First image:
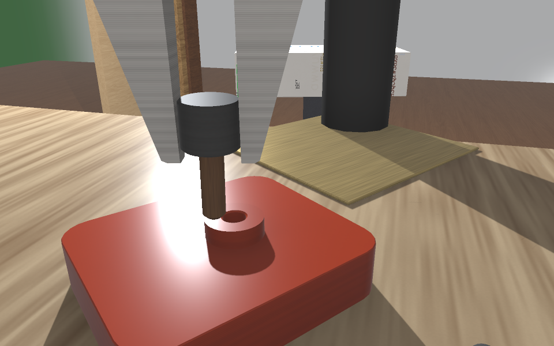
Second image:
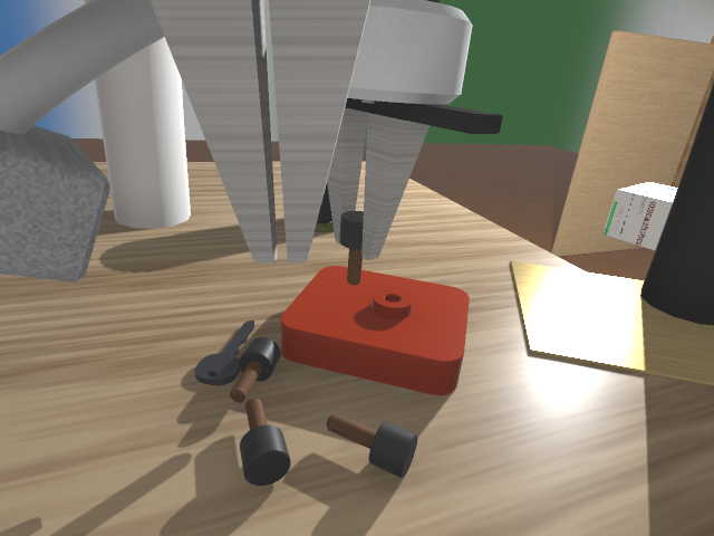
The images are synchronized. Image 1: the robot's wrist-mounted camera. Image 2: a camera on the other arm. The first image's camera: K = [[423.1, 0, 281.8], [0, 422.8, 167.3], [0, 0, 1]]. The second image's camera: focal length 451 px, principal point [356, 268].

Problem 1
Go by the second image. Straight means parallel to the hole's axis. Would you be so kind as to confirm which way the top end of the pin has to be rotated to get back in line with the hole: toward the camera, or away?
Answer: Away
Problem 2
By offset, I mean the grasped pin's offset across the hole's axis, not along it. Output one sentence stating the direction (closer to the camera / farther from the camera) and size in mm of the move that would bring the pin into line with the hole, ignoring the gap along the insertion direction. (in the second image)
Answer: Move it 15.1 mm farther from the camera.
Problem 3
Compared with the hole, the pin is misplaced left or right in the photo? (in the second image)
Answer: Left
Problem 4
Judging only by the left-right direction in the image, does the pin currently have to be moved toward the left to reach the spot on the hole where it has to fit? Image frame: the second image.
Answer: No
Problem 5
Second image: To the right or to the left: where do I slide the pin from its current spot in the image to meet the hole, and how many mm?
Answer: To the right, 20.5 mm
